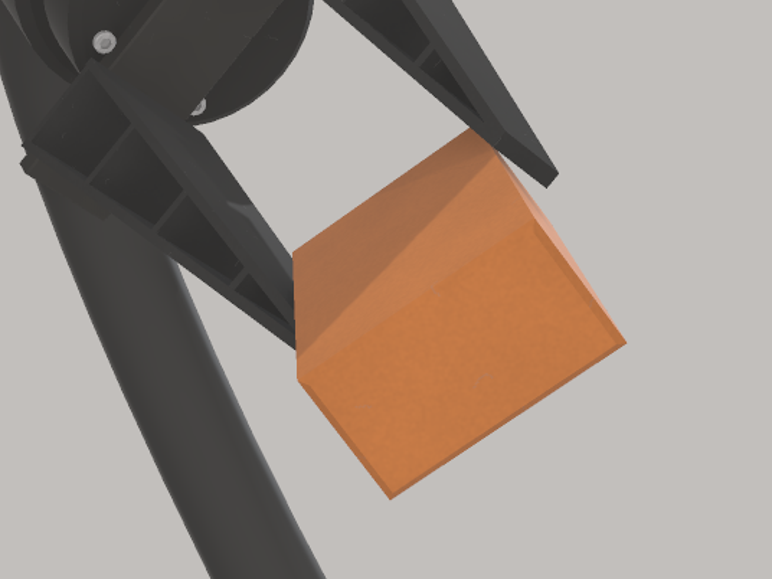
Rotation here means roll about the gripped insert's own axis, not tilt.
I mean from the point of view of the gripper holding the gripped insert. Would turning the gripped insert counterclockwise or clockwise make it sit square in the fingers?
clockwise

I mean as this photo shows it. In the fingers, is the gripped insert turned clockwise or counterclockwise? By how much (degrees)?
clockwise, 14°
